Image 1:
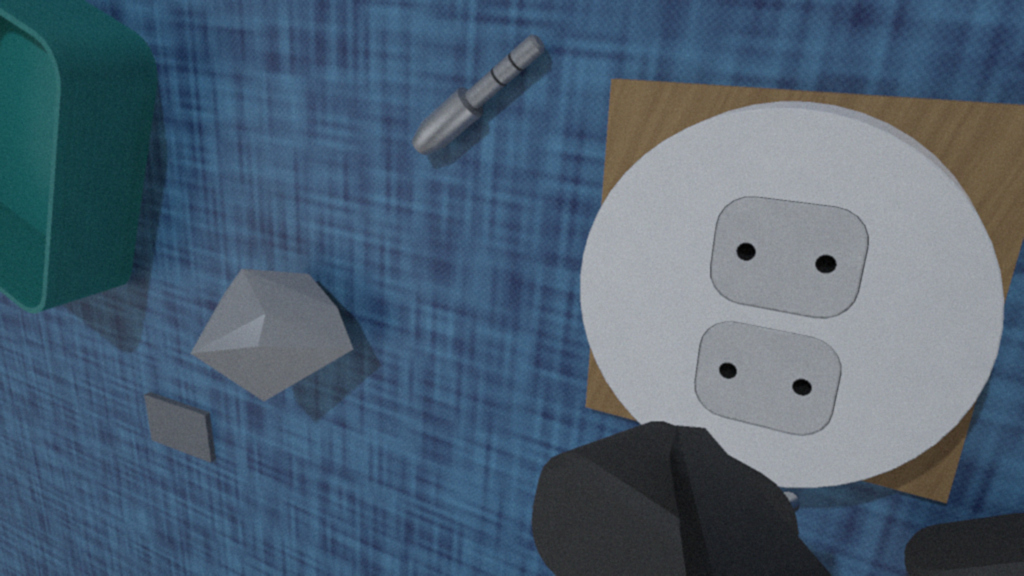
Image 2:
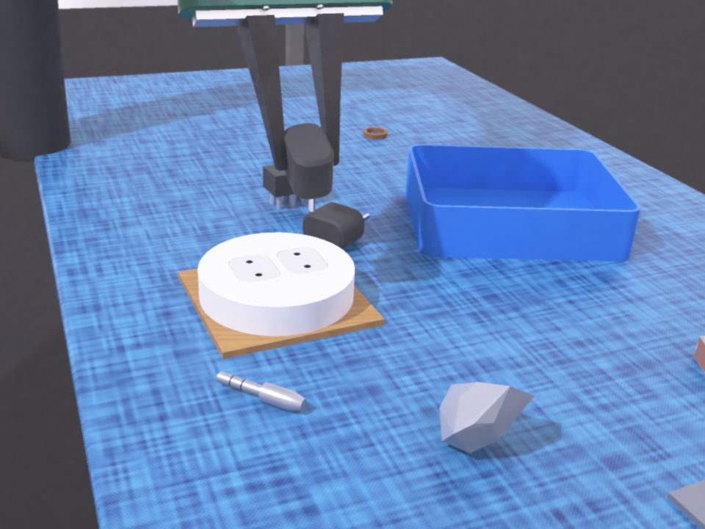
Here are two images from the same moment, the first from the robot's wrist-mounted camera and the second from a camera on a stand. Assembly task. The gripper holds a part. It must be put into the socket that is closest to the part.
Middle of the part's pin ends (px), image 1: x=749, y=478
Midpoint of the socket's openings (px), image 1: x=764, y=378
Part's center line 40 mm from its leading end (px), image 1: x=640, y=537
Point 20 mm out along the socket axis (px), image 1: x=752, y=411
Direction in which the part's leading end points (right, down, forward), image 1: [0.72, -0.08, 0.69]
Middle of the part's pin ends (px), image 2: x=307, y=199
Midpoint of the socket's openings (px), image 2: x=302, y=260
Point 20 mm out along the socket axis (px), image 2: x=302, y=233
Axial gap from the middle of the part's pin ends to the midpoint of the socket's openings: 42.1 mm
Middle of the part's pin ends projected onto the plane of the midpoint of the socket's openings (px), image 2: x=306, y=256
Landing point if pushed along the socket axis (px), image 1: x=775, y=396

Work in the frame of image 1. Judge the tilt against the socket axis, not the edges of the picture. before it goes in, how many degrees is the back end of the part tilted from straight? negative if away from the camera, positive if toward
+6°

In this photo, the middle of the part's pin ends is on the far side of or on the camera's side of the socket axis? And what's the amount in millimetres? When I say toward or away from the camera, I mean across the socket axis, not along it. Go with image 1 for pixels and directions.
Far side, 3.9 mm

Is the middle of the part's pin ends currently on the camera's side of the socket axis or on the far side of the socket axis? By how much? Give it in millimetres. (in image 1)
Far side, 3.9 mm

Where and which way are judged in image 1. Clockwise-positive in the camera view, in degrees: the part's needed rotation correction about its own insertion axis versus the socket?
-5°

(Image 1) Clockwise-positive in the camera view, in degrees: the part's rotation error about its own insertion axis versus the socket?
5°

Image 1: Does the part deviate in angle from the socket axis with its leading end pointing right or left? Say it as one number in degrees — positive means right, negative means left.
21

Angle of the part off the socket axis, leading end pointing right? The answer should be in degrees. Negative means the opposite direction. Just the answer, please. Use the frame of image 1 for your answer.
21
